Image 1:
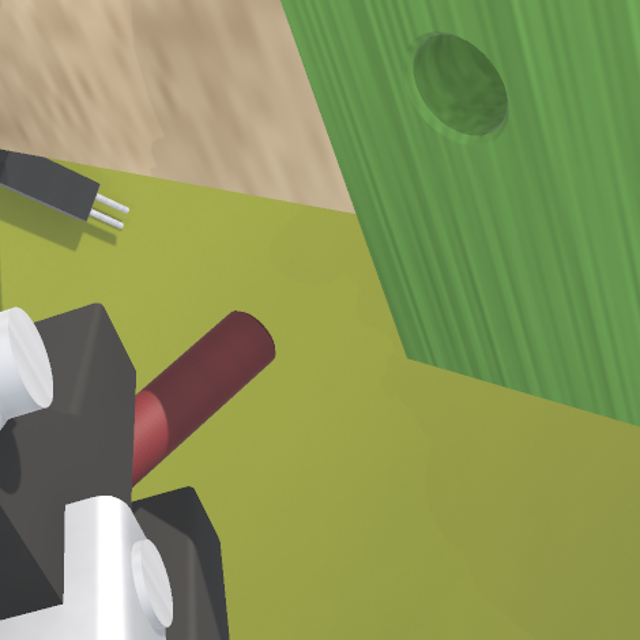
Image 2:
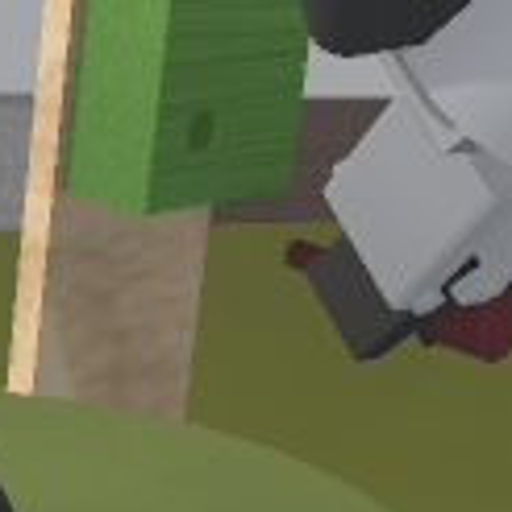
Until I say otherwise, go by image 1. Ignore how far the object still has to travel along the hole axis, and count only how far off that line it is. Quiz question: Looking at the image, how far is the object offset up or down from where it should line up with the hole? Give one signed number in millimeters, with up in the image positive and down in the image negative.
-3.3 mm
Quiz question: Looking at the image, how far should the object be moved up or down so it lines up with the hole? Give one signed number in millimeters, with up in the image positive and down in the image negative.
+3.3 mm
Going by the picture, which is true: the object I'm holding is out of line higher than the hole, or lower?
lower
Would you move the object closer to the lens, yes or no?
Yes
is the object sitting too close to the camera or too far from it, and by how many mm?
too far from the camera, 27.4 mm
